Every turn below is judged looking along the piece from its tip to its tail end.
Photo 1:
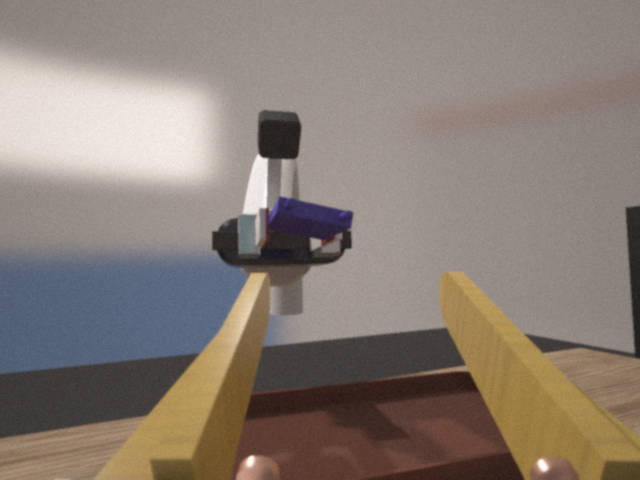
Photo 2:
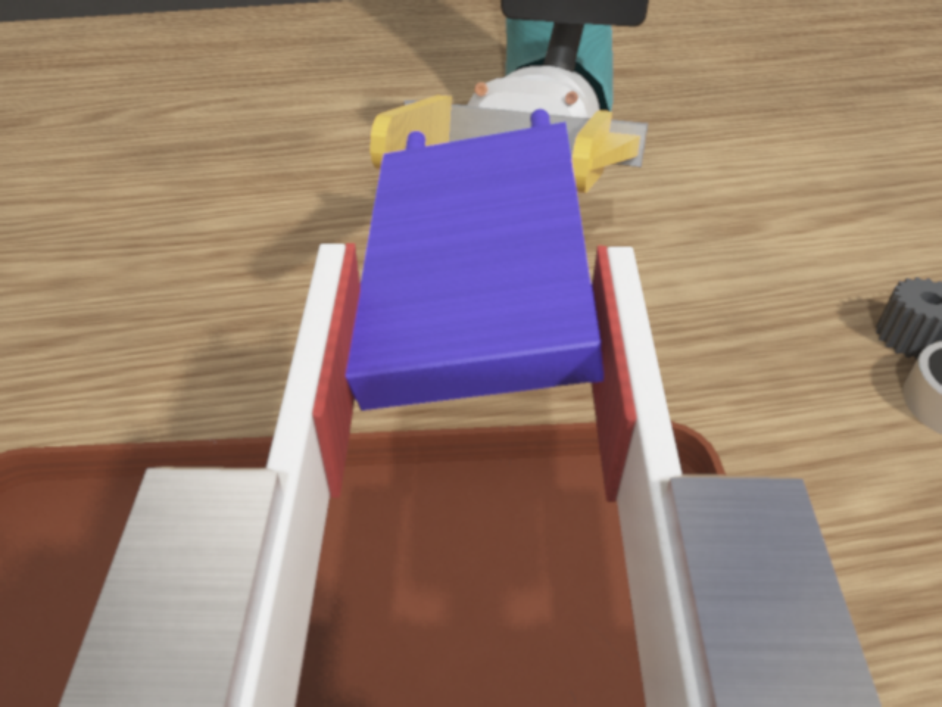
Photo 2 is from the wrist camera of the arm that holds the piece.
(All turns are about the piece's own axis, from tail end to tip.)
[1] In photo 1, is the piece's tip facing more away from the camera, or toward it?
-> Toward

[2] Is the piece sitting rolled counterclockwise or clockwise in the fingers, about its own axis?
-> Clockwise
